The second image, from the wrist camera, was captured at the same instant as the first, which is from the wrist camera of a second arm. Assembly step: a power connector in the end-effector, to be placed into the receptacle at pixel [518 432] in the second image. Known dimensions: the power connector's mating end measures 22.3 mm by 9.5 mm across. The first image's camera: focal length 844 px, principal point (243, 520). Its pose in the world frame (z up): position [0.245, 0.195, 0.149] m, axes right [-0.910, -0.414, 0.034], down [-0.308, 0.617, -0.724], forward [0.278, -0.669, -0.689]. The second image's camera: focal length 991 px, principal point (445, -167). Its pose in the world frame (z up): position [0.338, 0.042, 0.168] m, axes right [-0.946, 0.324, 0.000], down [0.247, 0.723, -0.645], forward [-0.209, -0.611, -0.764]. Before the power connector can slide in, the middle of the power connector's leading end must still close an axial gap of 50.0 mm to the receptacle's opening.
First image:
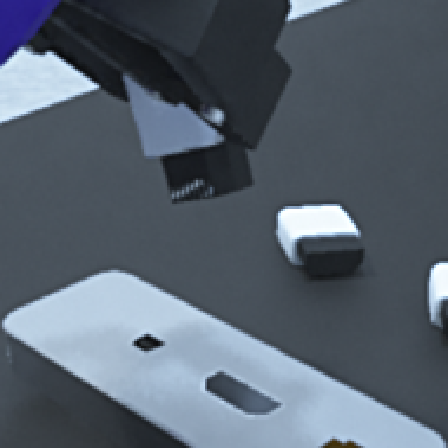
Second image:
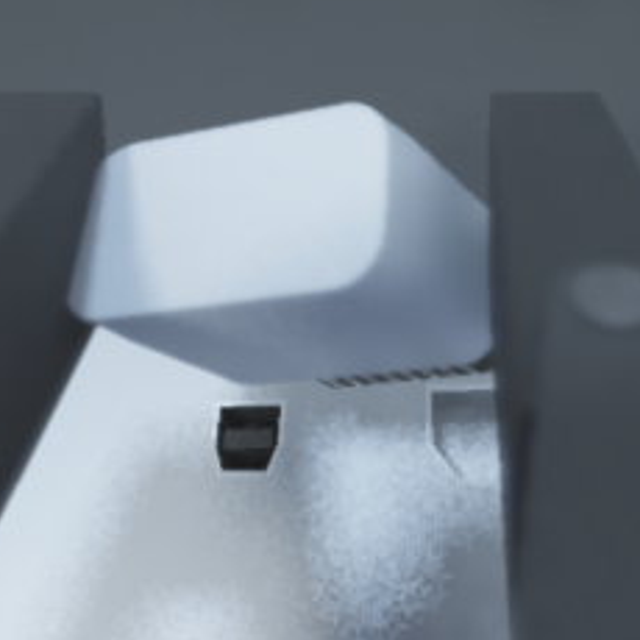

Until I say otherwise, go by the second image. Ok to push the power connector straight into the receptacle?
Not yet. Swing the power connector's back end 22.7° to the right, pivoting on its leading end. Shift the power connector 13 mm to the right and 1 mm toward the bottom of the picture. Then push it straight in.
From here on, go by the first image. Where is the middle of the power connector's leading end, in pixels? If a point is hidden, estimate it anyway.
(208, 195)
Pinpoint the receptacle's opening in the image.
(238, 394)
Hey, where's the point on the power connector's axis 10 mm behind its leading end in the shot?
(196, 150)
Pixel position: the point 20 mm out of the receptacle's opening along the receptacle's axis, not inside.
(241, 329)
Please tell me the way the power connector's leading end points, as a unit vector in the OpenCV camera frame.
[0.25, 0.86, 0.45]
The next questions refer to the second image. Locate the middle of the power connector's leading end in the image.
(411, 325)
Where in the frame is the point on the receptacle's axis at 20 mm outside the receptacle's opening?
(528, 400)
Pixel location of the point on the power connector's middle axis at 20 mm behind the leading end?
(309, 263)
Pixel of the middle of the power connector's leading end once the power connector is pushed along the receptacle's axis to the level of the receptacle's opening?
(421, 425)
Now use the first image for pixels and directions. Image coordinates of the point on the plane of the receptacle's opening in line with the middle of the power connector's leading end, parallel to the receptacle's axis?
(207, 373)
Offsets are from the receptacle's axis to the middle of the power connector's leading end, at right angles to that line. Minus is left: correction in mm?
9 mm
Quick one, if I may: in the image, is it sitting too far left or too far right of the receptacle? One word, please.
left
